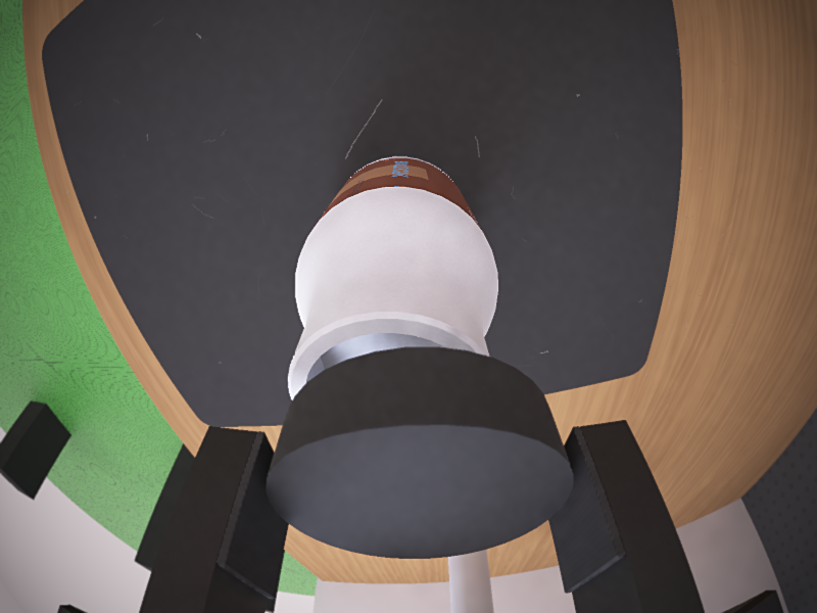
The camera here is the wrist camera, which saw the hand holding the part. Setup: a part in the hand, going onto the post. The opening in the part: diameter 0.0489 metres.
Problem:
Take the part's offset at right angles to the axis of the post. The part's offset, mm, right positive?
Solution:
5.9 mm
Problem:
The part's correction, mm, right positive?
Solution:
-5.9 mm
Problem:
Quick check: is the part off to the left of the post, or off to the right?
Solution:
It's off to the right.
